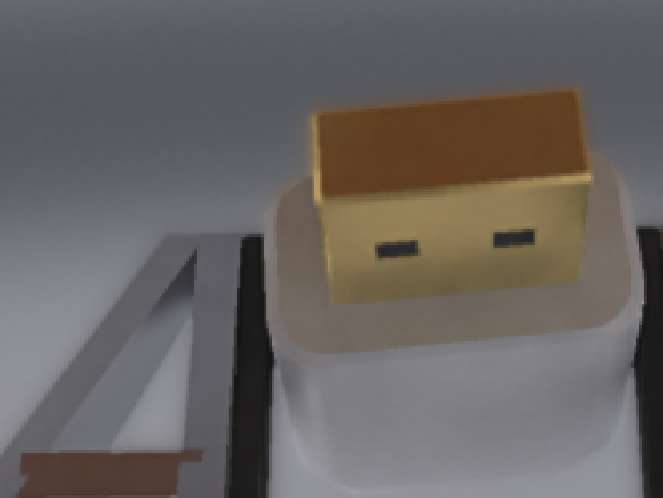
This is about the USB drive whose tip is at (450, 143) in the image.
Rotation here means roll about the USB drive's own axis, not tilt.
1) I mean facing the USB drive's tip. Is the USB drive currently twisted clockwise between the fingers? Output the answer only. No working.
no
